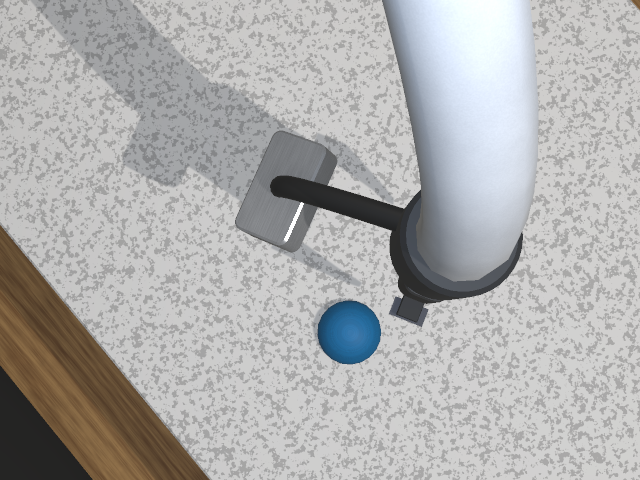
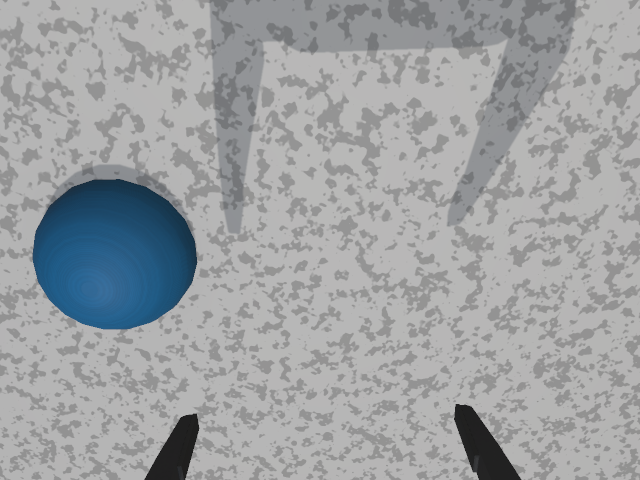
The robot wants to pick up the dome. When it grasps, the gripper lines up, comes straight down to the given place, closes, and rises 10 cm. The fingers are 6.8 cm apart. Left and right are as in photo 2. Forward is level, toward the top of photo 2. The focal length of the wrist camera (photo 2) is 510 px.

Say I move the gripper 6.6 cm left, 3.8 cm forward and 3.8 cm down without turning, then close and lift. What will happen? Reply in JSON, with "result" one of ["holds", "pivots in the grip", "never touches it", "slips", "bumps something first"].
{"result": "slips"}
